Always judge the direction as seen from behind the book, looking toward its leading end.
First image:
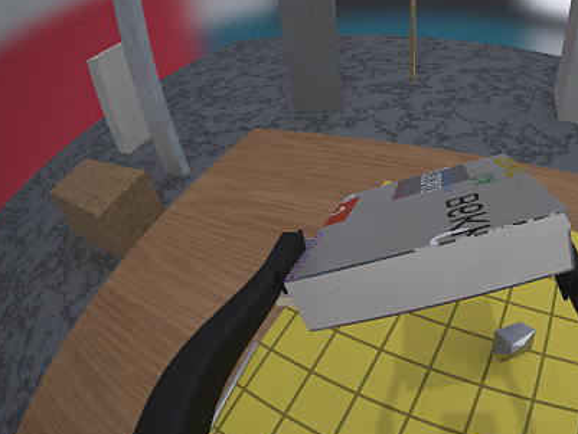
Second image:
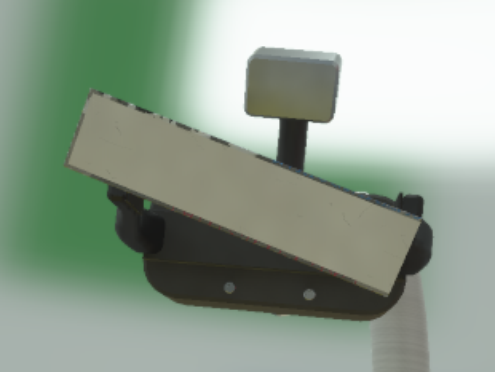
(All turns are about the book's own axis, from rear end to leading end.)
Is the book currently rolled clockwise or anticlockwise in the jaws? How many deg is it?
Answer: 17 degrees anticlockwise

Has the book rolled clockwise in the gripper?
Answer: No
